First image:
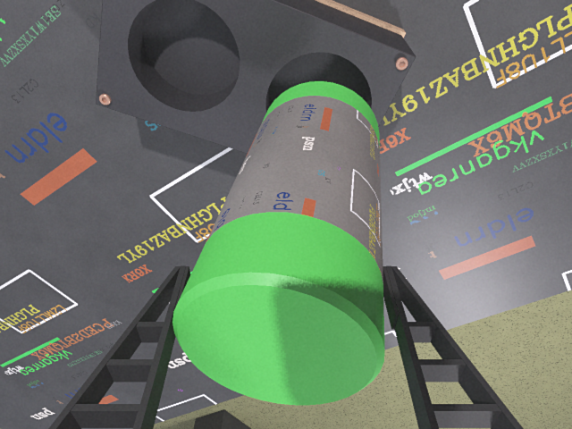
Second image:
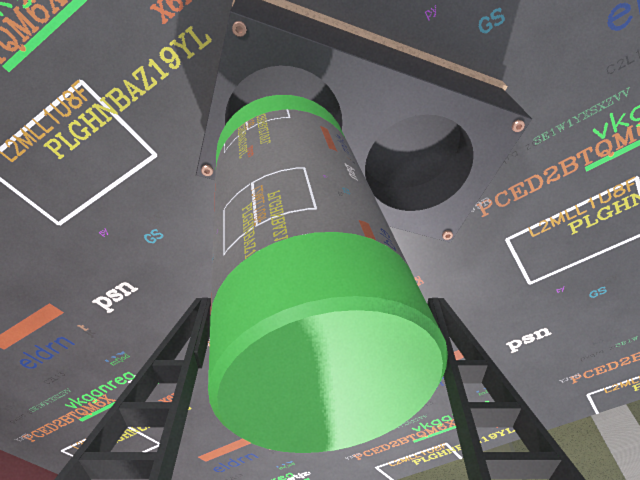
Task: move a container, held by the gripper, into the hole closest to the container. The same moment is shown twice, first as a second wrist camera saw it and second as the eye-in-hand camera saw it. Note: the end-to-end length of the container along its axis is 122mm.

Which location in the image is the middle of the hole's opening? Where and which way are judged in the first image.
[318, 106]
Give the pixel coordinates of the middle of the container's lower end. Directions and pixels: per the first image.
[319, 136]
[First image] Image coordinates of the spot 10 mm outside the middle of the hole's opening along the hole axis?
[318, 114]
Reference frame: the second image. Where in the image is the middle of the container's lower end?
[282, 156]
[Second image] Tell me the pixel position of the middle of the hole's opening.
[284, 125]
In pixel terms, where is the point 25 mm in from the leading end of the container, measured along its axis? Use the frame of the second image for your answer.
[288, 185]
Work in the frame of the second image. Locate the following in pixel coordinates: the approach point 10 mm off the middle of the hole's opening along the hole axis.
[283, 134]
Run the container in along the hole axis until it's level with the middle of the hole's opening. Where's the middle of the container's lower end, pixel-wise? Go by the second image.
[283, 123]
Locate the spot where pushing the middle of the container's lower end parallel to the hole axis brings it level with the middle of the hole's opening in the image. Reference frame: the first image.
[318, 108]
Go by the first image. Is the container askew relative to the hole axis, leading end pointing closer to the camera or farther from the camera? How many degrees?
1° closer
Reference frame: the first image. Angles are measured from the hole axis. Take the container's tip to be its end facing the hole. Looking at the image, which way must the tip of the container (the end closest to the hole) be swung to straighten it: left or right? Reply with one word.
left
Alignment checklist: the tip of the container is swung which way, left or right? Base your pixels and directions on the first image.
right
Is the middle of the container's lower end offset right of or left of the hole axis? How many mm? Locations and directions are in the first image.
0 mm
